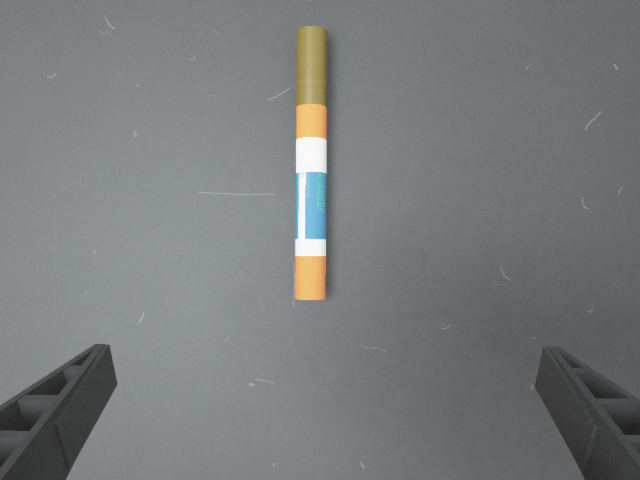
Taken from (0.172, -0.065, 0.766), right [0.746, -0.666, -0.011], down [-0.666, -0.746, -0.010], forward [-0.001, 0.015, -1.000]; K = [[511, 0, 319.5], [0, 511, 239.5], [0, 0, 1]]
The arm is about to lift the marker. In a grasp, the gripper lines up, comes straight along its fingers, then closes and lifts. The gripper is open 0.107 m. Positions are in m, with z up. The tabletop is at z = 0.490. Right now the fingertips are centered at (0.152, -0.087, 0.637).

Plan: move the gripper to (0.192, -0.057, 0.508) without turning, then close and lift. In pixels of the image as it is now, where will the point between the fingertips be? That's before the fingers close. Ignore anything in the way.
(345, 208)

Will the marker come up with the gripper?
No.
